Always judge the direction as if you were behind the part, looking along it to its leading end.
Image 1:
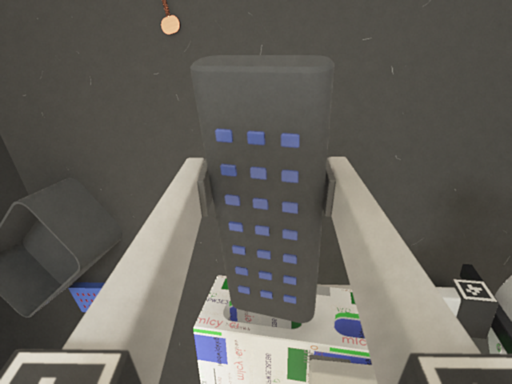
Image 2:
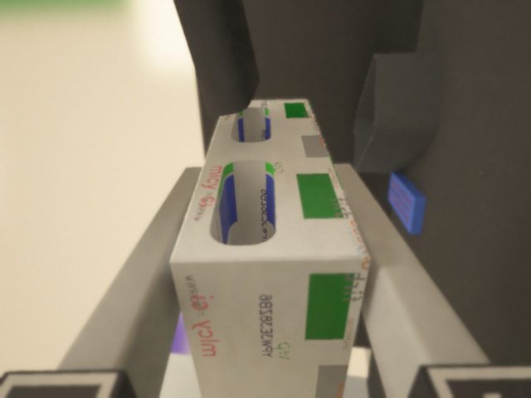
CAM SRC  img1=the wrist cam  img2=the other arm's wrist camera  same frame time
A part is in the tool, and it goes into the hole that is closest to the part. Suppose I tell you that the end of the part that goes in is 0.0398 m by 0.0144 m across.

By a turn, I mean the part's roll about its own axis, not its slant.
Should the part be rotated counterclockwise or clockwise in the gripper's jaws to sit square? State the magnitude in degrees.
15° counterclockwise
